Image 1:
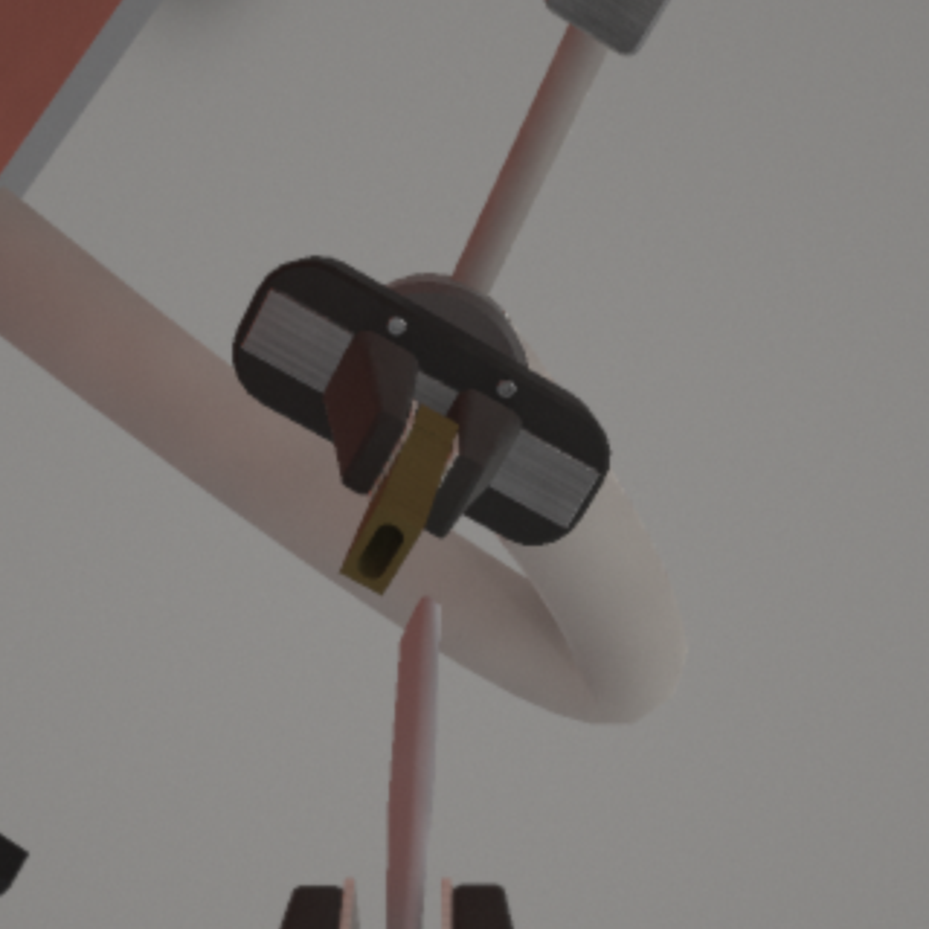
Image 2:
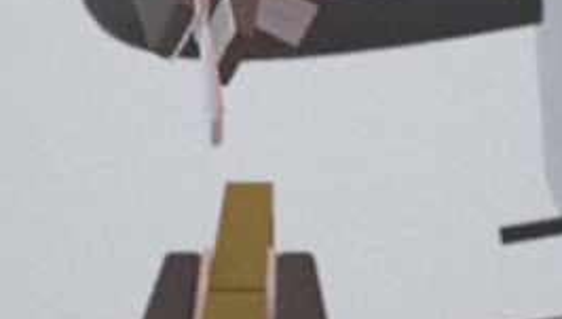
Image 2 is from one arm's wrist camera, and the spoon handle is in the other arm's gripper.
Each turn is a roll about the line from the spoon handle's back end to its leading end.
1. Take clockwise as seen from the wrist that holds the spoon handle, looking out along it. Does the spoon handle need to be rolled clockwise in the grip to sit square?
no
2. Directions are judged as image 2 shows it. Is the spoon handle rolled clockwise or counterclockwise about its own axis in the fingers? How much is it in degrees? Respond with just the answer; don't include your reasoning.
counterclockwise, 26°
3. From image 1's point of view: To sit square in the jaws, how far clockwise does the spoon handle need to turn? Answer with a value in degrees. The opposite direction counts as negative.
-26
